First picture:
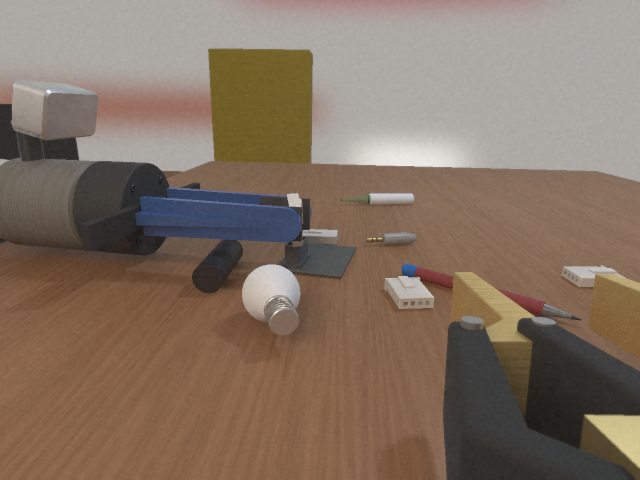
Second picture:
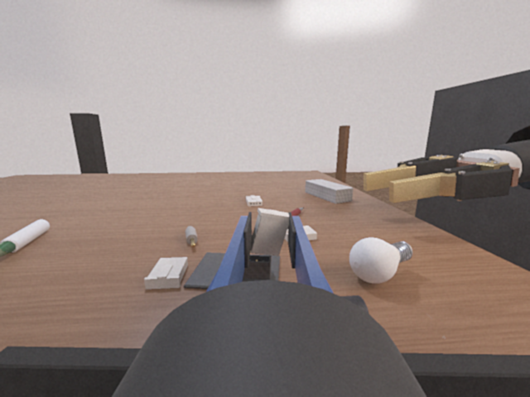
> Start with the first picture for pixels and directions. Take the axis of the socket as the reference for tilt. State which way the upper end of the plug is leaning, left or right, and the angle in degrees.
Left, 3 degrees
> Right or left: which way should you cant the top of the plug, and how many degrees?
Right, 3 degrees
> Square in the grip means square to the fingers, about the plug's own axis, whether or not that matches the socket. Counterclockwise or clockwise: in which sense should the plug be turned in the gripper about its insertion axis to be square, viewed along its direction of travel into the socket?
Clockwise
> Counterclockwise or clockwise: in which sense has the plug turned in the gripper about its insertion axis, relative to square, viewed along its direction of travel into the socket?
Counterclockwise
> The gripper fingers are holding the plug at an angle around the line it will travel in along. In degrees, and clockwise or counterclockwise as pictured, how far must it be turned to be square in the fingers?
18 degrees, clockwise
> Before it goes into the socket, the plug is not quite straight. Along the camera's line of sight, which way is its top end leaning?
Toward the camera
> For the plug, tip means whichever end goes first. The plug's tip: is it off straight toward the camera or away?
Away, by 15°.
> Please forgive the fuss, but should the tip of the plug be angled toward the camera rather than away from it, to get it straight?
Yes
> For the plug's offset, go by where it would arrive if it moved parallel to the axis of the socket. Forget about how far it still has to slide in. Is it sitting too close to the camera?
Yes
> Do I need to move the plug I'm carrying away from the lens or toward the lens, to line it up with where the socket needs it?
I need to move it away from the lens.
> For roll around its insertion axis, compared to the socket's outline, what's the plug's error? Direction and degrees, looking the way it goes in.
Counterclockwise 22°
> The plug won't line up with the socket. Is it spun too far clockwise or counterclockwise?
It's spun 22° too far counterclockwise.
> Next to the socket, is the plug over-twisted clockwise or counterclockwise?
counterclockwise
